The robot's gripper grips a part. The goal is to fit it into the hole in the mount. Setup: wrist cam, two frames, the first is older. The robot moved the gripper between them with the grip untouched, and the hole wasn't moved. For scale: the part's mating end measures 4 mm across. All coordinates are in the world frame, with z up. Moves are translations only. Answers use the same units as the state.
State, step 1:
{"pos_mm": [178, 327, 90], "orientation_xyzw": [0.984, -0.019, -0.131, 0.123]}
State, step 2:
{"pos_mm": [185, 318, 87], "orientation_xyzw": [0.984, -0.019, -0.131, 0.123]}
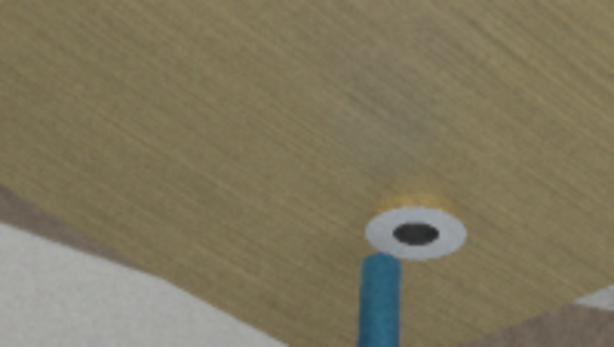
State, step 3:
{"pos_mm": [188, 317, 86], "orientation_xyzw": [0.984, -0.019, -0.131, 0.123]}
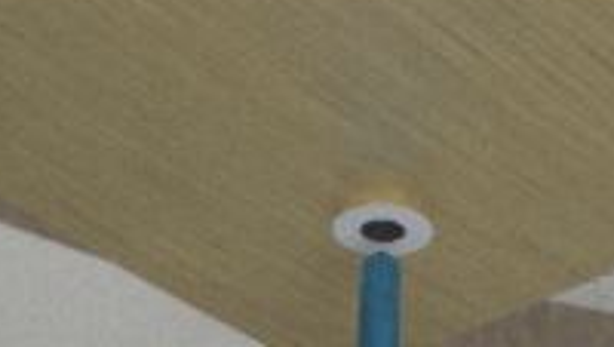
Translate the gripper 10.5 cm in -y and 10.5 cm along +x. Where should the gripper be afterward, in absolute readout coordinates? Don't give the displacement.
[293, 212, 86]
